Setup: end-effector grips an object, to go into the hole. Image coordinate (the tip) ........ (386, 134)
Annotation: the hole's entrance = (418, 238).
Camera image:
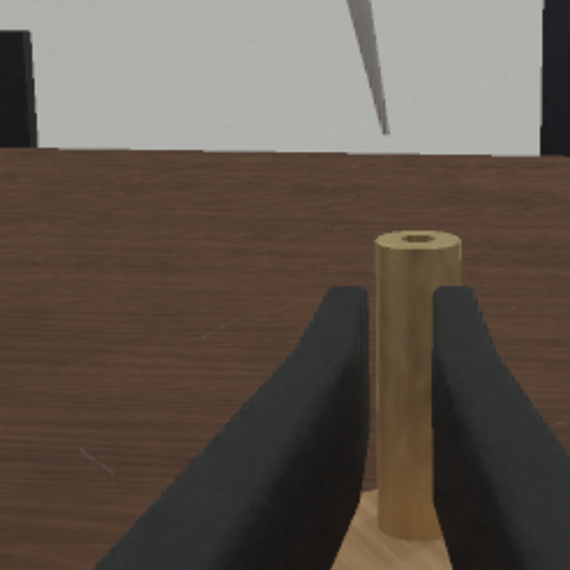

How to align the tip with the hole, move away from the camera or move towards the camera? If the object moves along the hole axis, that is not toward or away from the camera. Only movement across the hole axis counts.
away
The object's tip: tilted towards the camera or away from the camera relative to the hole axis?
towards
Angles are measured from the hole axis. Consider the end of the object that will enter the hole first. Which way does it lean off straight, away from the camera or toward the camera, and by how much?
Toward the camera, 7°
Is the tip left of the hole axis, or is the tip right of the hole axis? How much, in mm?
7 mm left
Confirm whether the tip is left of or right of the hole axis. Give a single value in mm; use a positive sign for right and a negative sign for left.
-7
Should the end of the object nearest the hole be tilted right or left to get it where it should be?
left
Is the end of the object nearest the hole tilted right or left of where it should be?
right
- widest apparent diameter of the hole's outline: 35 px
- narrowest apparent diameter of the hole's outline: 7 px
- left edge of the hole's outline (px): (400, 238)
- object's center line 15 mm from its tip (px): (371, 62)
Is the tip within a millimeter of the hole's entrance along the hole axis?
no
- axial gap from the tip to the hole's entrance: 25 mm
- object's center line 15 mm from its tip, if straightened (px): (385, 60)
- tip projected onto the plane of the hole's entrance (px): (387, 256)
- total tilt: 13°
